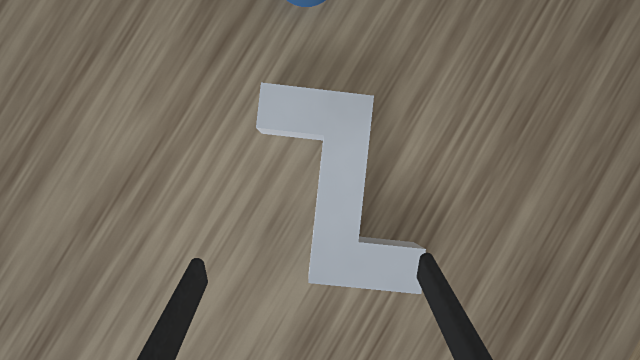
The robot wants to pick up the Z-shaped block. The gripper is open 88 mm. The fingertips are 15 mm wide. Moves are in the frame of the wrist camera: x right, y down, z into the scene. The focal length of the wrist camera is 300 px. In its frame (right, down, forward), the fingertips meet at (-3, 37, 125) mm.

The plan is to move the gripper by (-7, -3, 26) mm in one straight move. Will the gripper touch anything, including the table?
No

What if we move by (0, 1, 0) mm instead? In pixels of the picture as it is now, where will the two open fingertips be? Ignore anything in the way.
(206, 274) and (417, 269)

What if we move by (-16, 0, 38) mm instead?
(203, 250) and (366, 247)
